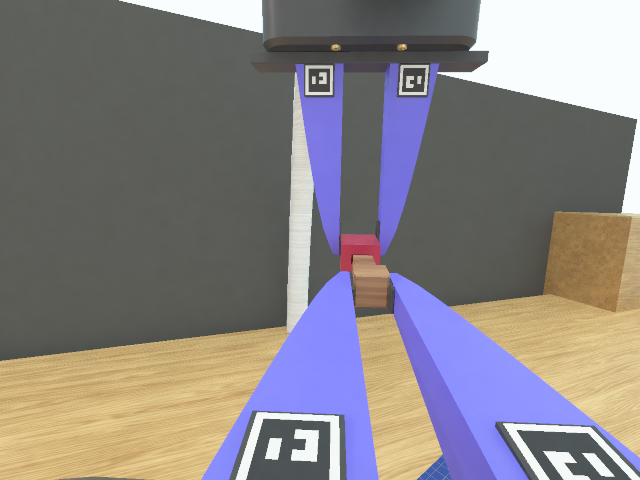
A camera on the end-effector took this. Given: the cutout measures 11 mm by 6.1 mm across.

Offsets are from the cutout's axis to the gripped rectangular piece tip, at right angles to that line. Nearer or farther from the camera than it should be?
nearer

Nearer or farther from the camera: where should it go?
farther
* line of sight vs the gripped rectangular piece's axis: 16.5 degrees
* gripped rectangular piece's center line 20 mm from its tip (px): (365, 270)
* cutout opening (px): (360, 259)
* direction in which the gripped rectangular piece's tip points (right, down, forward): [0.05, -0.22, 0.98]

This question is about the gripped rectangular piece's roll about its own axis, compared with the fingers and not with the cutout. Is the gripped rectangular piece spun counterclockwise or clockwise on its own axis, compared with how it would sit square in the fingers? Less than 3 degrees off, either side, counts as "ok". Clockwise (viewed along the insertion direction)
ok
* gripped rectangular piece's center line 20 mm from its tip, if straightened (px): (365, 271)
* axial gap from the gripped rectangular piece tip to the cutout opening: 6.5 mm
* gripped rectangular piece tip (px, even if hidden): (362, 259)
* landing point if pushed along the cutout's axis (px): (361, 256)
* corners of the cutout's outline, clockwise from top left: (351, 254), (370, 254), (369, 264), (351, 264)
